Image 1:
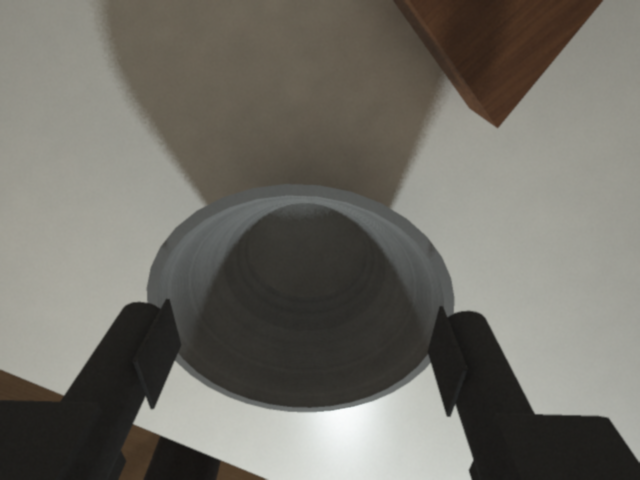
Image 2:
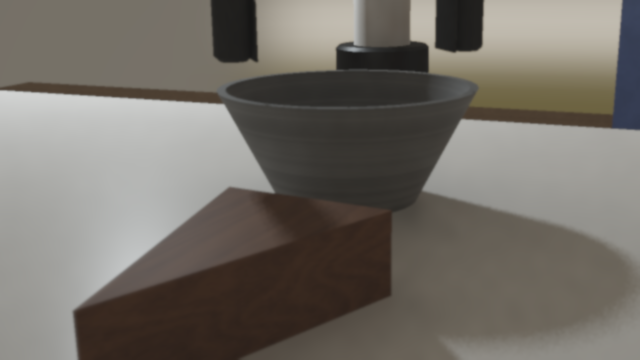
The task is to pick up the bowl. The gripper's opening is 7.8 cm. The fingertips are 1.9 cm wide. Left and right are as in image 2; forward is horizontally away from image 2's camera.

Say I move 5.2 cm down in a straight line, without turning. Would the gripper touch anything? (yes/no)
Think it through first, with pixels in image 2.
Path of the gripper's tip: [351, 55] to [352, 182]
Height above the table: 6.2 cm to 1.0 cm
After 1.5 cm, a finger hits the bowl at [249, 101].
Answer: yes
